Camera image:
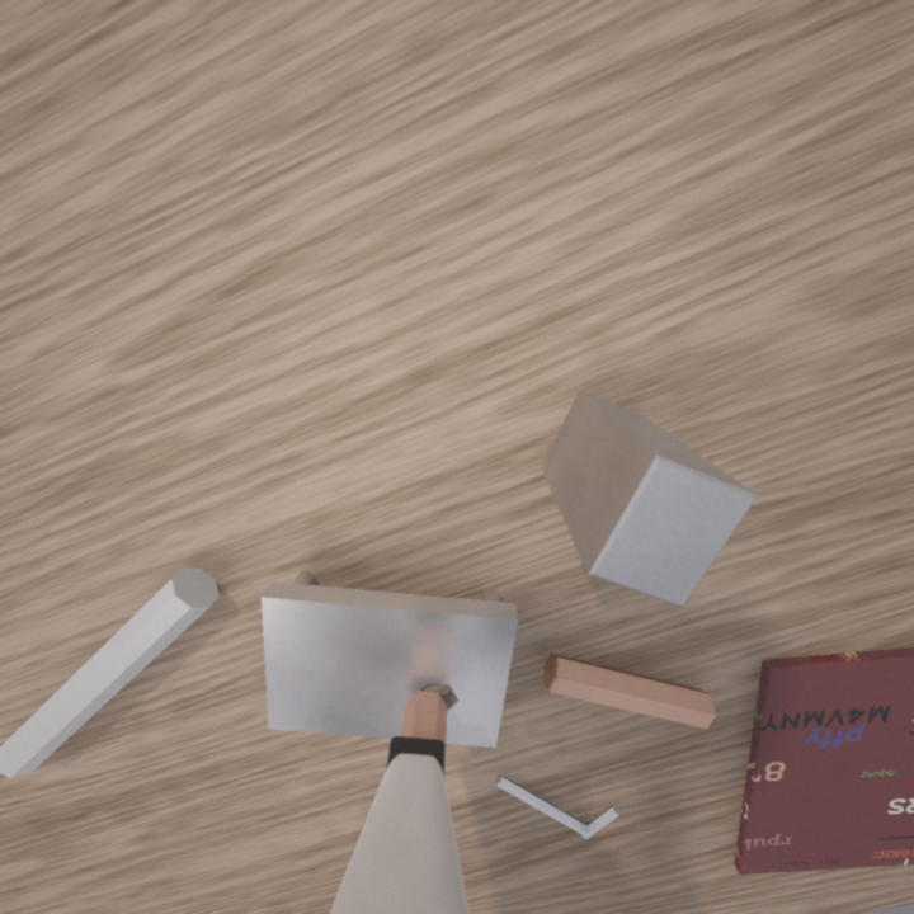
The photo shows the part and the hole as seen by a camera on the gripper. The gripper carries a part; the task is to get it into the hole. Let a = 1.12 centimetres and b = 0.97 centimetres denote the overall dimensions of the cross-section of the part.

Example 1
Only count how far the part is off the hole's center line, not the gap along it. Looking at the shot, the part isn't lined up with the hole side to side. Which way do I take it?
Right
